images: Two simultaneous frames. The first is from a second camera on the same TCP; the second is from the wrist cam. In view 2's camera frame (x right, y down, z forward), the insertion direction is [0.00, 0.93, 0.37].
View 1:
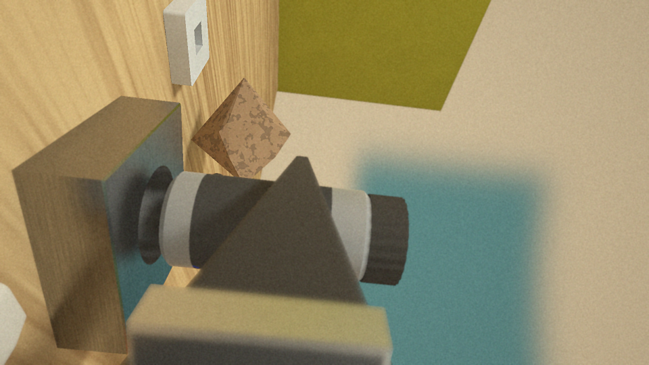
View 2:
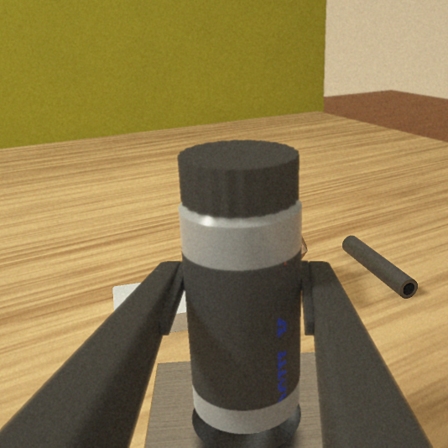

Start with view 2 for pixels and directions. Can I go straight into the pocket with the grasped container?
Yes. It's lined up and straight, so push it straight in.
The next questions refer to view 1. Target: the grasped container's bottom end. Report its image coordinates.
[173, 217]
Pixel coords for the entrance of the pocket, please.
[158, 214]
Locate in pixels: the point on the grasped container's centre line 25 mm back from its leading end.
[246, 225]
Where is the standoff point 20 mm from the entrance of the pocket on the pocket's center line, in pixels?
[216, 220]
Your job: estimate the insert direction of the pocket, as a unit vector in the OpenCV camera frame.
[-0.99, -0.11, -0.04]
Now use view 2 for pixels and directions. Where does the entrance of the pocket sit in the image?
[246, 412]
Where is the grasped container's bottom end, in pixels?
[247, 399]
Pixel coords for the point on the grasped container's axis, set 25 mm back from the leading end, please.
[244, 330]
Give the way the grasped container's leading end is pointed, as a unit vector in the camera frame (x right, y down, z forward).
[0.00, 0.93, 0.37]
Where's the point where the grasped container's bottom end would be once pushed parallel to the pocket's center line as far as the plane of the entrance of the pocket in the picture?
[247, 413]
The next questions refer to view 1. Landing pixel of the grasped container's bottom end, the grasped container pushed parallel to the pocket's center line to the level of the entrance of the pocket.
[157, 215]
